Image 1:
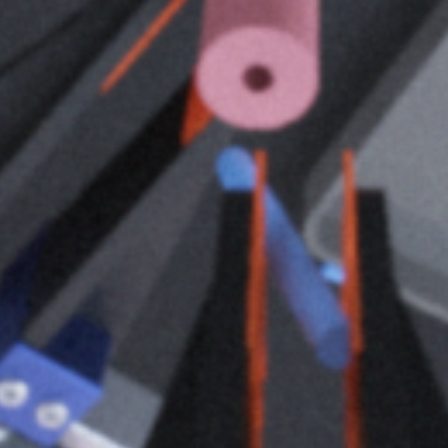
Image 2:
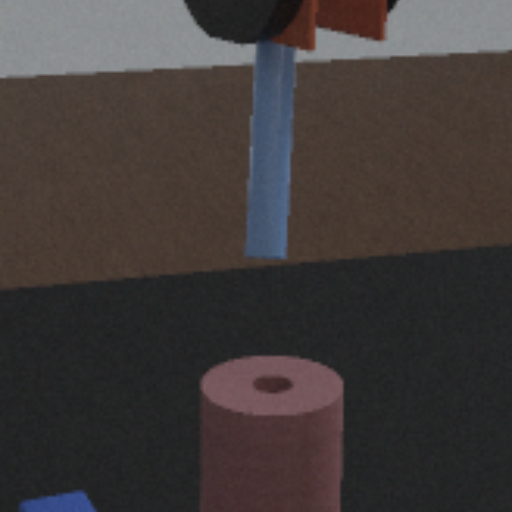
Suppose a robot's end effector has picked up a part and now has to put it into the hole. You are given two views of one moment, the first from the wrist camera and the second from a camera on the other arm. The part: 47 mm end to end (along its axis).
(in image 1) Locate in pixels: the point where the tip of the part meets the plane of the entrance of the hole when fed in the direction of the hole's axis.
(238, 91)
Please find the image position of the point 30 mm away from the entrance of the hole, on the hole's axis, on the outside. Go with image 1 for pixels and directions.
(249, 229)
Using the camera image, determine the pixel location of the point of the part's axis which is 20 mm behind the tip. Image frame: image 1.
(271, 230)
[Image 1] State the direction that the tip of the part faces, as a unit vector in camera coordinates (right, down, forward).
[-0.23, -0.16, 0.96]
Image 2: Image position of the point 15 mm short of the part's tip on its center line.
(272, 110)
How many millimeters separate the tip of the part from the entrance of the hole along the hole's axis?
15.6 mm
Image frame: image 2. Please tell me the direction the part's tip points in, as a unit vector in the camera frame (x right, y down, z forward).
[-0.05, 1.00, 0.01]
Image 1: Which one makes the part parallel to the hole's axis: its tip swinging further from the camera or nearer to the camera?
nearer
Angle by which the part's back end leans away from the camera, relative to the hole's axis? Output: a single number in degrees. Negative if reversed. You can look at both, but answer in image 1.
-17
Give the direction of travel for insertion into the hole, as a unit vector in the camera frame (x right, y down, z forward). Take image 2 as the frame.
[0.00, 0.93, 0.37]
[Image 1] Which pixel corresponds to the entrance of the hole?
(257, 78)
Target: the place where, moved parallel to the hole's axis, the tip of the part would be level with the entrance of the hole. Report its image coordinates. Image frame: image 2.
(264, 396)
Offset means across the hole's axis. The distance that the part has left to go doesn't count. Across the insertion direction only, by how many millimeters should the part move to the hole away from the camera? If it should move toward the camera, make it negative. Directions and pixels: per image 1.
-2.1 mm
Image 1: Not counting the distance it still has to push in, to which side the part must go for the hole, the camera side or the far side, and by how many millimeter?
To the camera side, 2.1 mm.
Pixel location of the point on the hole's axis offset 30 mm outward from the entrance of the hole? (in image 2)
(275, 111)
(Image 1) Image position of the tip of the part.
(233, 164)
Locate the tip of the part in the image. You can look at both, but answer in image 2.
(265, 257)
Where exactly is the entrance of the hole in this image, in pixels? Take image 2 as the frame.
(272, 384)
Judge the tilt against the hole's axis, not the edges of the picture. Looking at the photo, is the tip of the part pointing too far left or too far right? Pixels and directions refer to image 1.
It's pointing too far left.
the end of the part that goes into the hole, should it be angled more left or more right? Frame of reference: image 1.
right
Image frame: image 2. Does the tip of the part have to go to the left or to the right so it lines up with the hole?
right
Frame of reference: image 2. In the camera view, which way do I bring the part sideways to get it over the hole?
To the right
